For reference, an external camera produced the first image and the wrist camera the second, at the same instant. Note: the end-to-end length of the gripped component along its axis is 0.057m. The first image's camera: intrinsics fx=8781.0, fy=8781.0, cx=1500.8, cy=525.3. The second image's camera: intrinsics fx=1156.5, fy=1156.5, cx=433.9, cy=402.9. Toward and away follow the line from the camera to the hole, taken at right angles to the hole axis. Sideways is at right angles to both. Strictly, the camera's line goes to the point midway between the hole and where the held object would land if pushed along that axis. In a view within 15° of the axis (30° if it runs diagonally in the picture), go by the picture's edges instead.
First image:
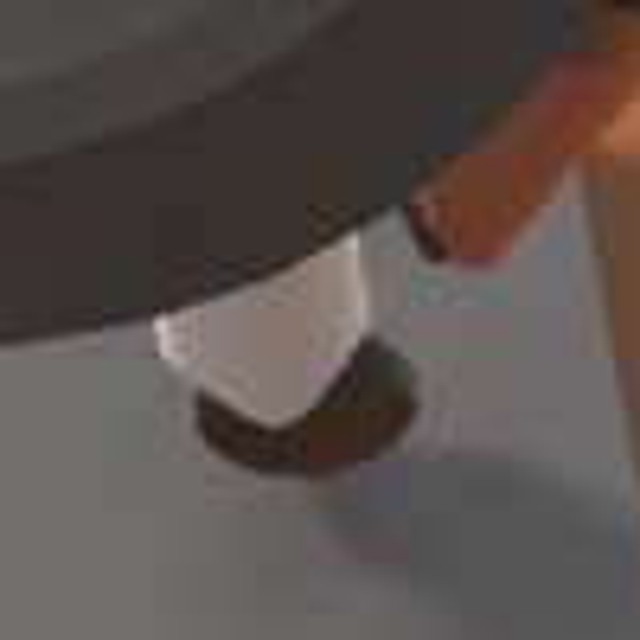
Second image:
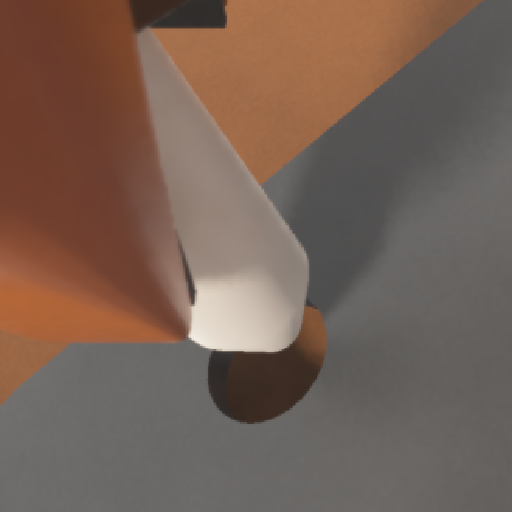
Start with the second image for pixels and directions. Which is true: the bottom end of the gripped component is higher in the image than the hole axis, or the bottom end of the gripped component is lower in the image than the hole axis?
Higher

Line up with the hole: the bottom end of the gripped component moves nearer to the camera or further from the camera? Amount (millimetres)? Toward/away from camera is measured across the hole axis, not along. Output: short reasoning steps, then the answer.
The second image: leading end at (276, 328), hole at (265, 356)
The first image: leading end at (276, 393), hole at (307, 401)
Let g be the gap along the axis, d the offset away from the second image's camera, and s the offset downward in the second image
s ≈ -3.1 mm
In the second image it looks 0.7 mm out along the axis: 0.68 g + 0.73 d + 0.01 s = 0.7
In the first image it looks -1.9 mm across the axis (right is positive): 0.93 d - 0.36 s = -1.9
Solving: g = 4.6 mm, d = -3.2 mm
Answer: 3.2 mm further

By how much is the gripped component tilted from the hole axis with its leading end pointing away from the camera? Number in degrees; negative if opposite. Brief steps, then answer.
Leading end at (276, 328)
20 mm back along its center line: (186, 219)
If it were straight, that would be at (153, 237)
The difference has a component of 13.6 px nearer to the camera
At about 7.44 px/mm, that's 13.6 / 7.44 = 1.8 mm
Its tail end leans asin(1.8 / 20) = 5° that way, so its leading end points further from the camera
Answer: 5

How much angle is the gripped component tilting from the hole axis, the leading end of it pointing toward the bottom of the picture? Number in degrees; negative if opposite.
9
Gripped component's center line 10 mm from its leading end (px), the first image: (260, 301)
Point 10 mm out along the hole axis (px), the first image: (292, 292)
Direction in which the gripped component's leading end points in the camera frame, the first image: [0.00, 0.60, 0.80]
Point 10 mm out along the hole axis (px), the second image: (210, 318)
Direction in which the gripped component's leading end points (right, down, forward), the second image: [0.28, 0.43, 0.86]
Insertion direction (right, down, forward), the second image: [0.44, 0.36, 0.82]
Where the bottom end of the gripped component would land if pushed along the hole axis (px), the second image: (301, 346)
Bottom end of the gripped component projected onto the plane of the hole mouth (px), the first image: (283, 444)

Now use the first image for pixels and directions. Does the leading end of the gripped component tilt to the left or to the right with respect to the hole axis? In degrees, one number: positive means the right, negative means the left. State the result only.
2

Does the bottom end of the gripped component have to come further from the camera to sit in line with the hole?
Yes
